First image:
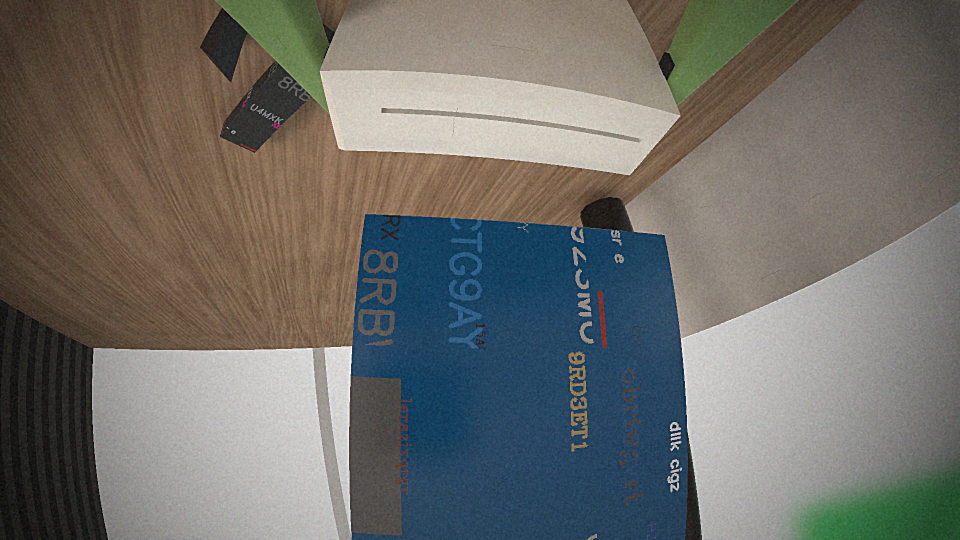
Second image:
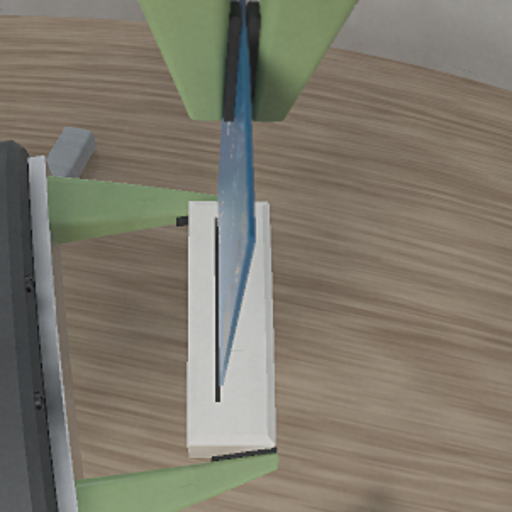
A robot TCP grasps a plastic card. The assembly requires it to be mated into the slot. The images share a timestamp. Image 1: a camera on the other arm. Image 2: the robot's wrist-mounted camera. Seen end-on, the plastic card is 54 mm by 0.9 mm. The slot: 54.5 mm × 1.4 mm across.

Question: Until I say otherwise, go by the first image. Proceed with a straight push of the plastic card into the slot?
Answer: Yes. It's lined up and straight, so push it straight in.
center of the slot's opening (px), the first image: [521, 121]
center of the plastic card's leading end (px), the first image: [529, 223]
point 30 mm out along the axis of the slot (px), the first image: [532, 264]
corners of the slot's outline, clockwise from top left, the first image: [385, 108], [639, 138], [636, 142], [386, 113]
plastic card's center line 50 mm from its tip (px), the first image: [538, 537]
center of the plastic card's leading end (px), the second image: [220, 277]
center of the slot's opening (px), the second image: [217, 305]
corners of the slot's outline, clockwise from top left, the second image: [214, 220], [219, 220], [220, 398], [215, 398]
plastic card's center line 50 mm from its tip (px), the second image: [230, 179]
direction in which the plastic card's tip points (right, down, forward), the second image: [-0.01, 0.17, 0.98]
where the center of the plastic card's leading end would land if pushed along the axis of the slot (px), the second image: [217, 305]
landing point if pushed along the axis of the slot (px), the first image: [521, 121]
